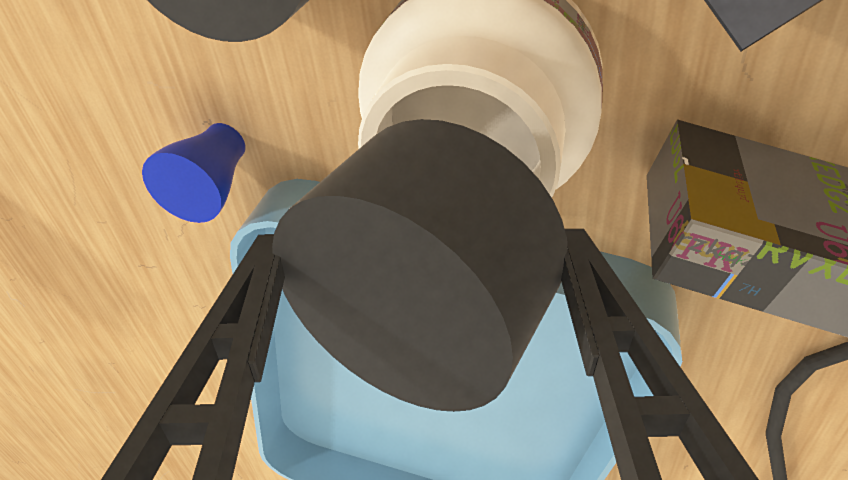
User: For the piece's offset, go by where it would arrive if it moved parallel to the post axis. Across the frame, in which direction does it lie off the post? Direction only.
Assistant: right
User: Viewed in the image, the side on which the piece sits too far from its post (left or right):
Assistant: Right
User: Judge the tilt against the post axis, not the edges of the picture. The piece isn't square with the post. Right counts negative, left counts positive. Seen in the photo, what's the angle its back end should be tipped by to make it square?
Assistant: -15°
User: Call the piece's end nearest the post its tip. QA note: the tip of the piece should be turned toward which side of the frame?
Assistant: Left
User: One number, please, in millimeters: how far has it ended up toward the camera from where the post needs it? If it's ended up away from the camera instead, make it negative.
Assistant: -4.9 mm
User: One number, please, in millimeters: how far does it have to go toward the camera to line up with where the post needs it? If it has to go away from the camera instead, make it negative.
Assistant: +4.9 mm
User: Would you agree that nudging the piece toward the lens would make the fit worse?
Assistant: No
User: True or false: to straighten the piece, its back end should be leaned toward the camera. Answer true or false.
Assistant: true
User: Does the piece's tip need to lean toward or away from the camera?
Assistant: It needs to lean away from the camera.
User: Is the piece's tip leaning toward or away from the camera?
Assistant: It's leaning toward the camera.
